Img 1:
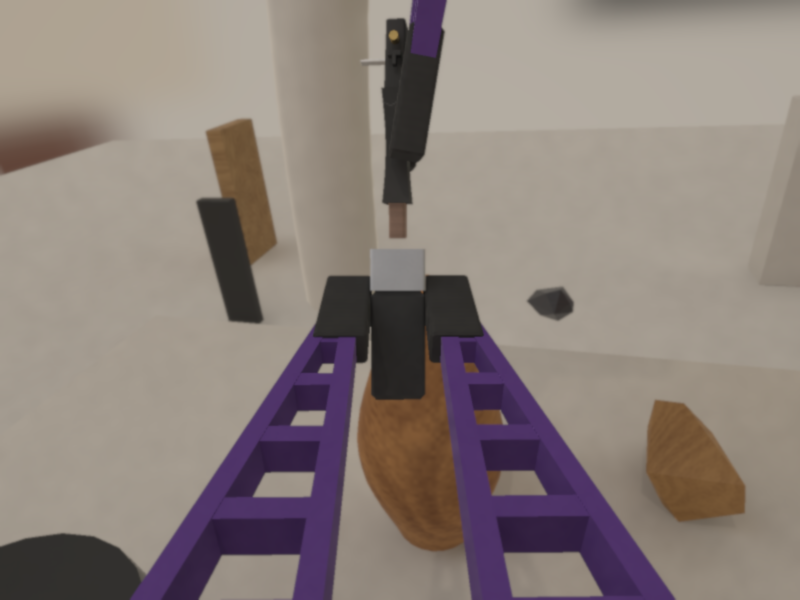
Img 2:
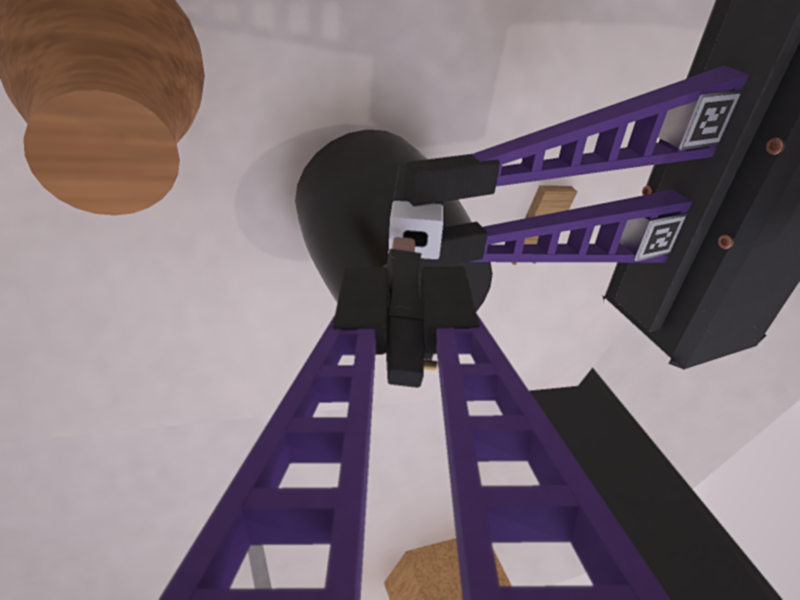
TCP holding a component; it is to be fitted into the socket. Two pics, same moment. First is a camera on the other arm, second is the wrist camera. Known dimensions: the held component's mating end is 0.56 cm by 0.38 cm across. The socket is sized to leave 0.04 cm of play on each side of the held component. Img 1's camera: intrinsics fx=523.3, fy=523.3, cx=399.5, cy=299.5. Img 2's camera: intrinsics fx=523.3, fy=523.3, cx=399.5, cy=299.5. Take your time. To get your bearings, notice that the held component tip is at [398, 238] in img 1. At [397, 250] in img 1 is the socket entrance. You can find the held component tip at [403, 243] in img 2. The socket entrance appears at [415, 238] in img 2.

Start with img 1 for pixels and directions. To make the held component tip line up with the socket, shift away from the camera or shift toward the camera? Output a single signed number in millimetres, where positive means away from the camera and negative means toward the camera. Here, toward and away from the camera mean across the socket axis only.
-3.0
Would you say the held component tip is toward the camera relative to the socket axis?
no
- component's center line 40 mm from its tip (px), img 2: [405, 351]
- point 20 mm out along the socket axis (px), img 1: [397, 161]
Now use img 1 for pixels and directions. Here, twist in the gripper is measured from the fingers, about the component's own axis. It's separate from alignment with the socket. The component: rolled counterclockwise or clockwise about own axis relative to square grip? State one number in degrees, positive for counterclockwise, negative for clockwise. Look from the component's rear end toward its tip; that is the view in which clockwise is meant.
-11
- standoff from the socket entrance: 2.9 mm
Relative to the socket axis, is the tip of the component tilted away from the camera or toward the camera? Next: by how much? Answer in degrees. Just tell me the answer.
away, 4 degrees
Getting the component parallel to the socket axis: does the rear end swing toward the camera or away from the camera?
away
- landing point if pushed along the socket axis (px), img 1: [398, 250]
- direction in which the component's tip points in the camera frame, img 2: [0.00, -0.63, 0.78]
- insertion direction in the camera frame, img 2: [0.06, -0.63, 0.78]
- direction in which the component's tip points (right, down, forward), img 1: [0.00, 0.99, 0.12]
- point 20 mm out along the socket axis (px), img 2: [411, 284]
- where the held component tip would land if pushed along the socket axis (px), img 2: [403, 237]
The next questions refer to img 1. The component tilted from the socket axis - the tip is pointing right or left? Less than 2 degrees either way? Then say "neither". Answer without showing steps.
neither
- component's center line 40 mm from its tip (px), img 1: [397, 59]
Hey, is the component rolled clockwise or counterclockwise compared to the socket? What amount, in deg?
clockwise, 7 degrees
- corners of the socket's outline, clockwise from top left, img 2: [403, 230], [427, 232], [426, 246], [402, 245]
